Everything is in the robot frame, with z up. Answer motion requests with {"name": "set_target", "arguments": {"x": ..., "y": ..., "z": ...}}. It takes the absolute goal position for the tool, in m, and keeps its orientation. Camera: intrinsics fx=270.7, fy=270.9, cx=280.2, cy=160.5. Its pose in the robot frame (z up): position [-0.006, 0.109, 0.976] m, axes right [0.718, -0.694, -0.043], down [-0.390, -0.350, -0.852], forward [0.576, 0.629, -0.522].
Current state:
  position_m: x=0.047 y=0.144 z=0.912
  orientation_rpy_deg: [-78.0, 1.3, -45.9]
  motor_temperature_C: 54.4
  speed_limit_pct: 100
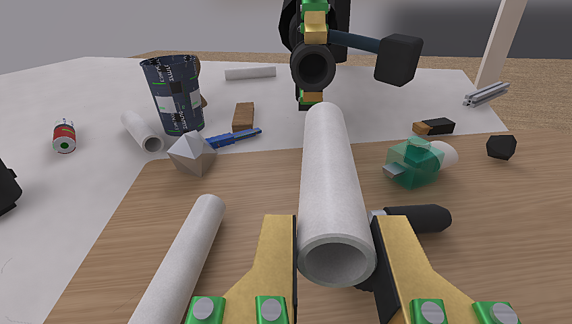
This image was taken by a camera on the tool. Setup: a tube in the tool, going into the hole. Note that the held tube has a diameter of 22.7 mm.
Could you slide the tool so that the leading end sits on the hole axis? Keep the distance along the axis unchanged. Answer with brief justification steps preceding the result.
Now at x=0.047 y=0.144 z=0.912
Move by x=-0.002 y=0.002 z=0.015
x: 0.047 - 0.002 = 0.045
y: 0.144 + 0.002 = 0.146
z: 0.912 + 0.015 = 0.927
Final answer: {"name": "set_target", "arguments": {"x": 0.045, "y": 0.146, "z": 0.927}}
